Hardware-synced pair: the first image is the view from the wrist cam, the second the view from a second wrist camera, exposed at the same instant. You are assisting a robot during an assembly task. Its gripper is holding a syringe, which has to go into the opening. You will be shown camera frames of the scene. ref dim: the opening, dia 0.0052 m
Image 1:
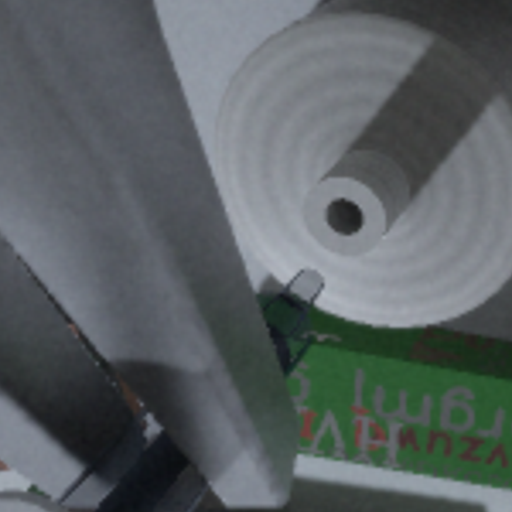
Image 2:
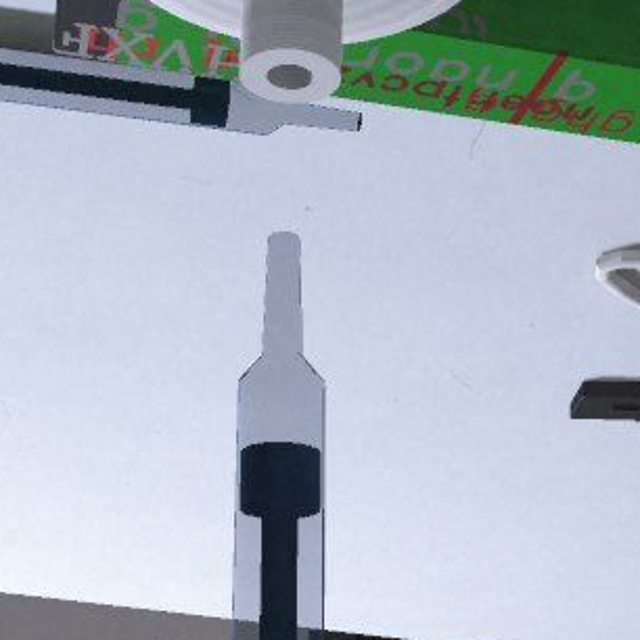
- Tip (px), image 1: (310, 281)
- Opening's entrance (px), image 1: (344, 217)
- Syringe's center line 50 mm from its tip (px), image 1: (170, 453)
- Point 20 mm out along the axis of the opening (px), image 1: (302, 265)
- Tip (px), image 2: (284, 238)
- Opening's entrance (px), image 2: (290, 77)
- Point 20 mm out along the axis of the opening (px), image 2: (283, 244)
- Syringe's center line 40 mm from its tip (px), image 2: (278, 607)
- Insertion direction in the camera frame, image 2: [0.02, -0.96, 0.29]
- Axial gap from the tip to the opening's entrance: 1.8 cm
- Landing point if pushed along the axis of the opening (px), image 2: (289, 90)
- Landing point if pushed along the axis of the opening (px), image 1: (347, 237)
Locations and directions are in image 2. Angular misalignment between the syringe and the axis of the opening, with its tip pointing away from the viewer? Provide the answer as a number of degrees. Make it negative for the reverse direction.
1
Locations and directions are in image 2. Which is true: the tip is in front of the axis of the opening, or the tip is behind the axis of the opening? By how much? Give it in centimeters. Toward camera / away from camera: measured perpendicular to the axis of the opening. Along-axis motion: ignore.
Behind, 0.3 cm
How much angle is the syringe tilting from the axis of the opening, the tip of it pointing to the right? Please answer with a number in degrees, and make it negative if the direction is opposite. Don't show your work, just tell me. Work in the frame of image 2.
-1
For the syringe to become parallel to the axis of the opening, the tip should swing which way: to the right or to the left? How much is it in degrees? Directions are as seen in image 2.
Right, 1 degree
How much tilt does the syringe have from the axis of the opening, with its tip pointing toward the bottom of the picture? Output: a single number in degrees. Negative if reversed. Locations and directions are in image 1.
1
